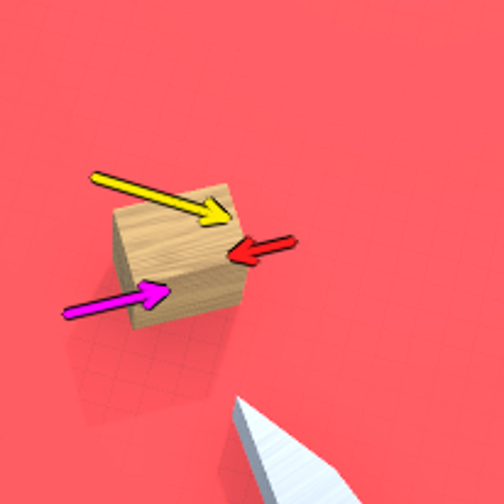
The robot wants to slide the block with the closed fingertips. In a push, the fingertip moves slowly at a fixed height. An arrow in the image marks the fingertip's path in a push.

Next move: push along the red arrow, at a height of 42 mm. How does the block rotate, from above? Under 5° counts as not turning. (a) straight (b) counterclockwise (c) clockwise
c
